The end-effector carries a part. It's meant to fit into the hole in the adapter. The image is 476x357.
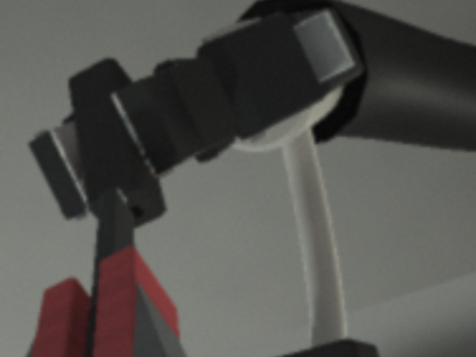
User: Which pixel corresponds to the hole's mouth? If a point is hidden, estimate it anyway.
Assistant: (135, 212)

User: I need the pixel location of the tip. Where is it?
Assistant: (117, 197)

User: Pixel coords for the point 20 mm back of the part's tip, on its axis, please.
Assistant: (116, 239)

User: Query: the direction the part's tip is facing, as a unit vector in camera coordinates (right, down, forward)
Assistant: [0.06, -0.46, 0.89]

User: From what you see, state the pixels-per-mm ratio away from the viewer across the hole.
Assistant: 2.5

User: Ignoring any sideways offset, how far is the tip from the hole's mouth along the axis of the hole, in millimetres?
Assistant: 1.6 mm

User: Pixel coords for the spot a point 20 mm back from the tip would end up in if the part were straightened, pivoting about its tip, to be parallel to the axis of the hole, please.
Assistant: (131, 268)

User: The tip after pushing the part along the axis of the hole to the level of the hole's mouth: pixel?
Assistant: (116, 192)

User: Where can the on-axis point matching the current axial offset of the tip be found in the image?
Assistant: (136, 217)

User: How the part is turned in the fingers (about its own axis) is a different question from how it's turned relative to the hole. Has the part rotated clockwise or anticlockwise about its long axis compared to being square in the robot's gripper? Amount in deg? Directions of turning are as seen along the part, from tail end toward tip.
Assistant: Unclear from this view: probably between 15° clockwise and 42° anticlockwise. A closer look or another angle would help.

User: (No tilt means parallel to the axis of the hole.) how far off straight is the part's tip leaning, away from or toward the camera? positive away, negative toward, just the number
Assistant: +26°

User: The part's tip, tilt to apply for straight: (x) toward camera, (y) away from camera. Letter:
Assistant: x

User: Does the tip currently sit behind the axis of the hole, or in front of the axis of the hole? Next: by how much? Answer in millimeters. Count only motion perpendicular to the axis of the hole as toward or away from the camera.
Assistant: in front, 9.1 mm

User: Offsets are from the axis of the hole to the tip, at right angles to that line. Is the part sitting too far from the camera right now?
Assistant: No

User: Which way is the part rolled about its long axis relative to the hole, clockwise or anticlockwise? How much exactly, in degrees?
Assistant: Can't tell exactly from this view: somewhere between 24° clockwise and 33° anticlockwise. I'd look again from closer, or from another side.

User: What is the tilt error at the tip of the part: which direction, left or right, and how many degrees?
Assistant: Right, 5°

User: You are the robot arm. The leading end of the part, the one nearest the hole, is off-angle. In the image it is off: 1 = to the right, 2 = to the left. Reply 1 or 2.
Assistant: 1

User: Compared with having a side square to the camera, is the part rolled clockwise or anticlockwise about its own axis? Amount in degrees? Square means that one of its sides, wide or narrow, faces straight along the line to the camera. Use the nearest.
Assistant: Unclear from this view: probably between 13° anticlockwise and 70° anticlockwise. A closer look or another angle would help.
